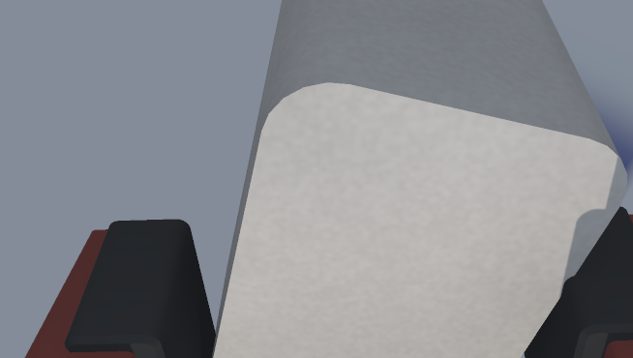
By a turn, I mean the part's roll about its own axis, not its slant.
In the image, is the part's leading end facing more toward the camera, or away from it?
Away
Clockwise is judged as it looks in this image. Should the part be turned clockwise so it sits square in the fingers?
No
